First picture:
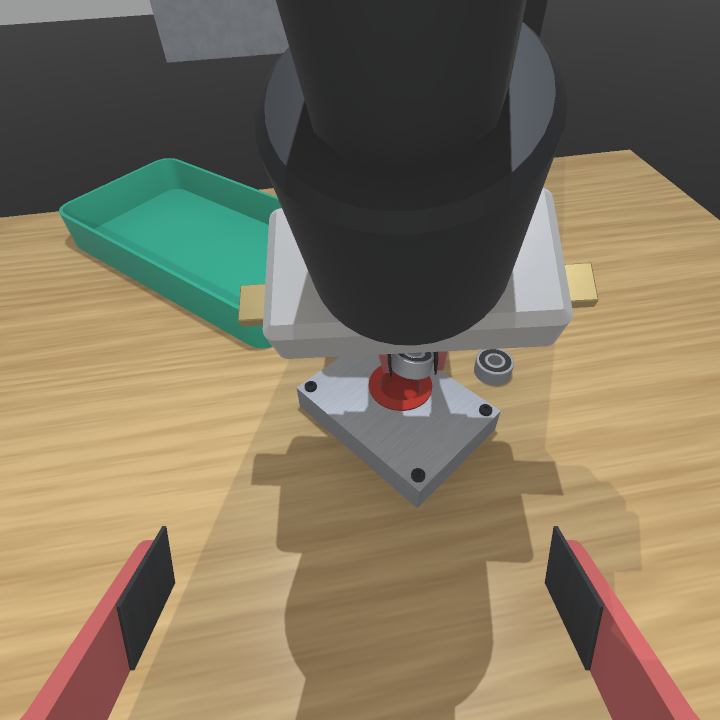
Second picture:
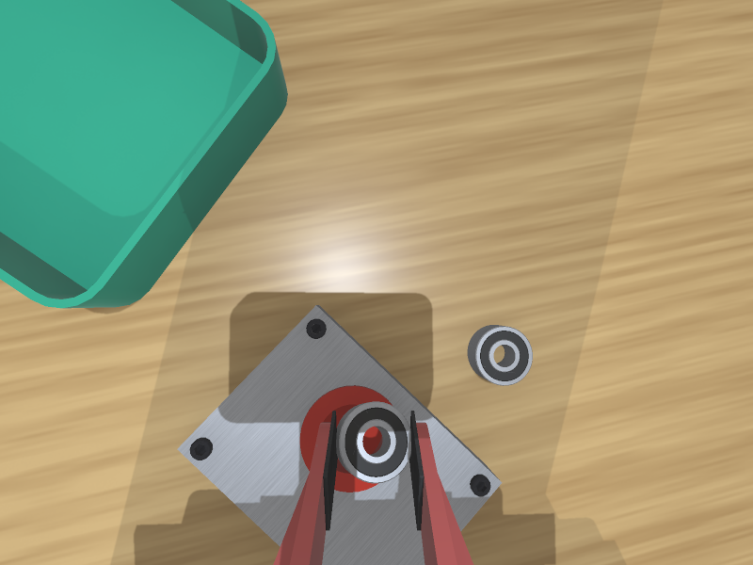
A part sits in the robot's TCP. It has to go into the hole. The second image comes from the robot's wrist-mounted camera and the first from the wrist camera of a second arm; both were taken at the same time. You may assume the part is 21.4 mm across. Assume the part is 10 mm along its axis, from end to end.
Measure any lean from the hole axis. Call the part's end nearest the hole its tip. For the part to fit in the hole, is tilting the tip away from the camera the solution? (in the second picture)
No
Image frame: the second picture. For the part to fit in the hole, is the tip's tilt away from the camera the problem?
Yes
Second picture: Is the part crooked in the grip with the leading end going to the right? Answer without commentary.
No
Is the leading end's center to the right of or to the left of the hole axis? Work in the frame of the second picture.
Right
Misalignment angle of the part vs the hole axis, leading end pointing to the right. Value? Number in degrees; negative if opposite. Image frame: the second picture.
-10
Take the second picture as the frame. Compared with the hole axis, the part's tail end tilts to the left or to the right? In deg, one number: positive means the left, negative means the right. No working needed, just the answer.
-10
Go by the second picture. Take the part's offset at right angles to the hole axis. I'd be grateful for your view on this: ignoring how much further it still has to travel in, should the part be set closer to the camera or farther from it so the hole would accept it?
farther
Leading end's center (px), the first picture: (410, 367)
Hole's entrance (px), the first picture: (400, 384)
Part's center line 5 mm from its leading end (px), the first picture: (412, 359)
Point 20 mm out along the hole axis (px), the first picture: (401, 358)
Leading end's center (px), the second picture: (369, 439)
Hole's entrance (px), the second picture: (352, 438)
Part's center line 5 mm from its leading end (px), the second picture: (373, 440)
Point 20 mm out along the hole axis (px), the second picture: (354, 463)
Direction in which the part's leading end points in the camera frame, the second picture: [-0.22, 0.33, 0.92]
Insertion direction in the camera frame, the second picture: [-0.08, 0.07, 0.99]
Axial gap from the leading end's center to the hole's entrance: 9.9 mm
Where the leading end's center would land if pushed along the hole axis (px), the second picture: (367, 429)
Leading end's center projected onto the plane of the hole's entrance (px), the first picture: (409, 380)
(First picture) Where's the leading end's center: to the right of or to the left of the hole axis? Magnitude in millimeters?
Right, 4.8 mm
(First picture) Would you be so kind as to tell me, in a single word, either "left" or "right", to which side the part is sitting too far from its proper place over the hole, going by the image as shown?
right
